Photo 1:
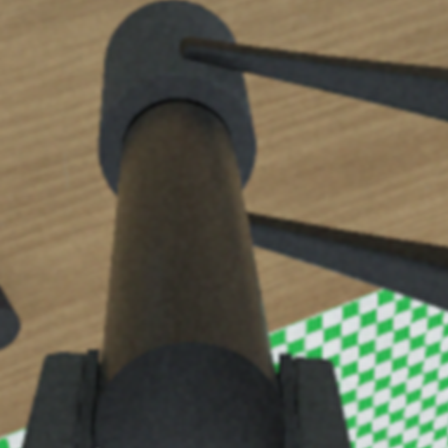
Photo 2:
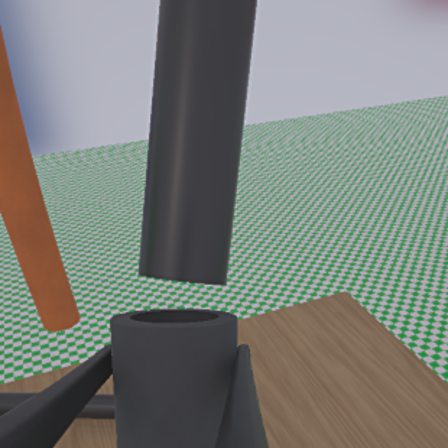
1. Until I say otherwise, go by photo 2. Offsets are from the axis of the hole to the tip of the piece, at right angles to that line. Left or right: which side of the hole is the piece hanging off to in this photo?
right
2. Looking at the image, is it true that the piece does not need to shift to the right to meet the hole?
Yes
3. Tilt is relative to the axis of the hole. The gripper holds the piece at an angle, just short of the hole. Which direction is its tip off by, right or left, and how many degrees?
Left, 7 degrees
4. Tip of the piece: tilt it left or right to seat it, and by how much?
Right by 7°
